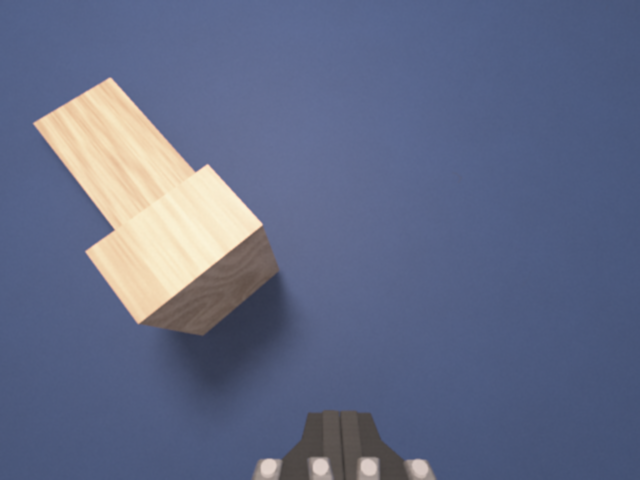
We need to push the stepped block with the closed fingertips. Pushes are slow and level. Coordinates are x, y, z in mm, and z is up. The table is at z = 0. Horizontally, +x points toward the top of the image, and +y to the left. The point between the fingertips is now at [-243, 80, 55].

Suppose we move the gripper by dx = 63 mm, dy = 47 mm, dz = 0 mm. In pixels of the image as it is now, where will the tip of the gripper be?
[223, 255]

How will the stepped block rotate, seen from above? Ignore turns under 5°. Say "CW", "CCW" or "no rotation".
no rotation

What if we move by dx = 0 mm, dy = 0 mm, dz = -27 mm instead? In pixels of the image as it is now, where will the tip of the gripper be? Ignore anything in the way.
[334, 412]

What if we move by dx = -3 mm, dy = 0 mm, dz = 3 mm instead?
[340, 435]

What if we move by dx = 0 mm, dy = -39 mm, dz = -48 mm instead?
[409, 405]
